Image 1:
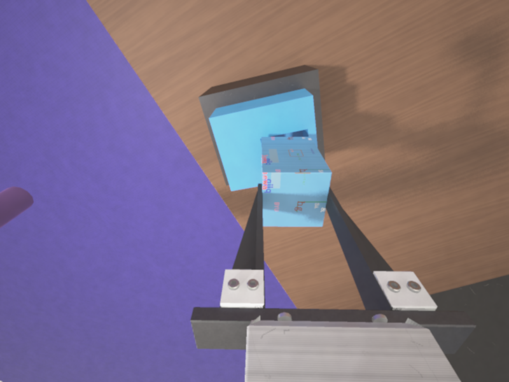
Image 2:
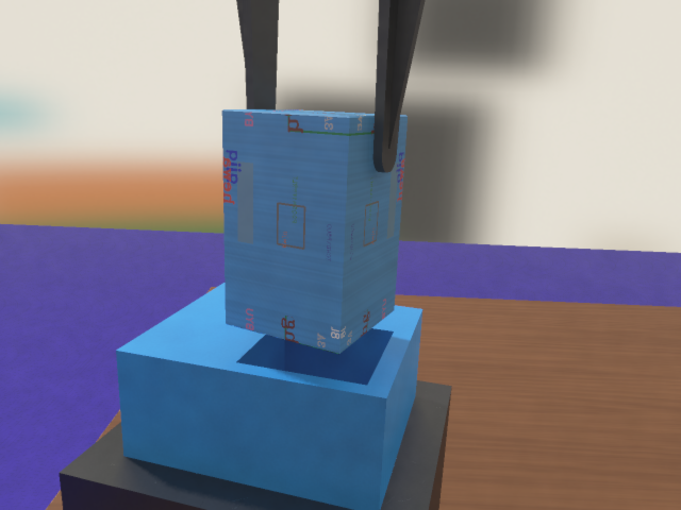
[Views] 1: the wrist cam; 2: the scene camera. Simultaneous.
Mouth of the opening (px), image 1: (287, 155)
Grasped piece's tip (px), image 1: (284, 159)
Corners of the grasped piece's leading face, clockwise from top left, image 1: (261, 136), (310, 136), (305, 179), (260, 179)
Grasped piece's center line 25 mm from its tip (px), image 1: (287, 170)
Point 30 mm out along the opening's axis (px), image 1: (290, 168)
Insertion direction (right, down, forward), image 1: [0.02, -0.49, 0.87]
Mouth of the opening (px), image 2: (320, 345)
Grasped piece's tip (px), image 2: (313, 317)
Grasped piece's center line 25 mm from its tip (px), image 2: (315, 255)
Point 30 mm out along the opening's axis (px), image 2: (323, 272)
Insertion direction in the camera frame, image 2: [-0.04, 0.96, 0.27]
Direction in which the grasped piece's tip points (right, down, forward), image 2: [-0.04, 0.96, 0.27]
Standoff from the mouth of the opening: 10.7 mm
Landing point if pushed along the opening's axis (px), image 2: (313, 343)
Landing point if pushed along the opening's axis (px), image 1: (283, 155)
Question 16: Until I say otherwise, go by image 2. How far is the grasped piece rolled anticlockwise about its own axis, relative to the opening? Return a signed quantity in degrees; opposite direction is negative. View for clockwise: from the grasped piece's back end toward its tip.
-12
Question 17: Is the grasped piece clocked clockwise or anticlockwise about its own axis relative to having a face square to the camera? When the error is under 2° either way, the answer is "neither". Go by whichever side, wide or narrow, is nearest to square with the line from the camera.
Clockwise
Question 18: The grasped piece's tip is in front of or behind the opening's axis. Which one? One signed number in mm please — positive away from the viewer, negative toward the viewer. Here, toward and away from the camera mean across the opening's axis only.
+2.4
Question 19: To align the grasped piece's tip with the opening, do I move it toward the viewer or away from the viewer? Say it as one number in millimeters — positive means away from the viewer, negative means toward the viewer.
-2.4
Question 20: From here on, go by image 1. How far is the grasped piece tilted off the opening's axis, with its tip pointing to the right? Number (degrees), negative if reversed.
0
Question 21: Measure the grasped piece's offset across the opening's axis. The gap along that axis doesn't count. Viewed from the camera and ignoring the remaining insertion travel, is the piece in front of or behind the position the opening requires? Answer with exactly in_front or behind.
in_front
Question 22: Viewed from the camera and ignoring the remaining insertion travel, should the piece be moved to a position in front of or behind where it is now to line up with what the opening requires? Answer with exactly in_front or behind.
behind
